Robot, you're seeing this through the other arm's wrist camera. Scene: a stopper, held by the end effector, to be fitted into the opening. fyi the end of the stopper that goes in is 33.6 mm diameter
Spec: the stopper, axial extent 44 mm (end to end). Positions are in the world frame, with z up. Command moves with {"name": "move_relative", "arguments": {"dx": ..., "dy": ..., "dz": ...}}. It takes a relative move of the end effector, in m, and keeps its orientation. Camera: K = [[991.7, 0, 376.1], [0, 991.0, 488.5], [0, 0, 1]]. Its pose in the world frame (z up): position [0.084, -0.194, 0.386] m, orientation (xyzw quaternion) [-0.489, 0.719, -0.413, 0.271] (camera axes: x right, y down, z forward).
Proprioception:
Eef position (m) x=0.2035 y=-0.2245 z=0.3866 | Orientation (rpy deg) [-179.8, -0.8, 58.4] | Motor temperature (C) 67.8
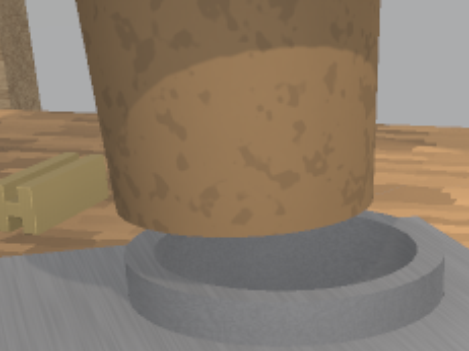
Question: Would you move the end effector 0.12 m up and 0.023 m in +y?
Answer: {"name": "move_relative", "arguments": {"dx": 0.0000, "dy": 0.0230, "dz": 0.1200}}
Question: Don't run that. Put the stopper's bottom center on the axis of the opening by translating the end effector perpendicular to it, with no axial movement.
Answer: {"name": "move_relative", "arguments": {"dx": 0.0019, "dy": -0.0056, "dz": 0.0000}}
